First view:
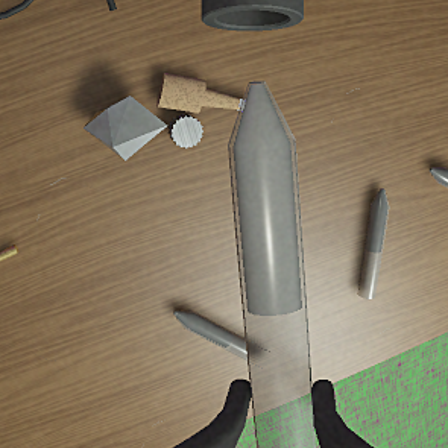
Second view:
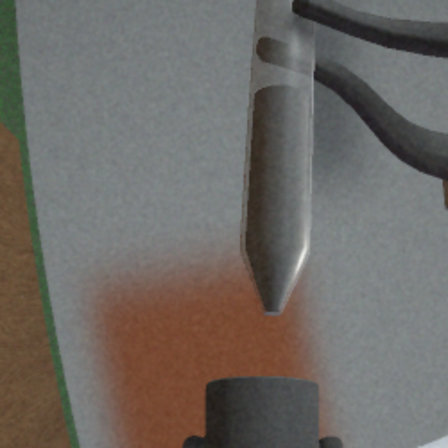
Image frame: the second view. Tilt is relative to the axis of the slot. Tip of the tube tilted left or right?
Left
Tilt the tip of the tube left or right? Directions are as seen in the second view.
Right
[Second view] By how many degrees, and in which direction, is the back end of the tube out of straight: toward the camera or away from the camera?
3°, toward the camera
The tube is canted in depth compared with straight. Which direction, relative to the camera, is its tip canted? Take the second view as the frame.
Away from the camera
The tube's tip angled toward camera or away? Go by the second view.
away
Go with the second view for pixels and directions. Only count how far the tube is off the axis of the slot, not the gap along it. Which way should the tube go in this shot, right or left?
It should go left.
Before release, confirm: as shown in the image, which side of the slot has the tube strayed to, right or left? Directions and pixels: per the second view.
Right
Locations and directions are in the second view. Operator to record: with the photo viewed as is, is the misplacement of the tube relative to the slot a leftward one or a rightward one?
Rightward
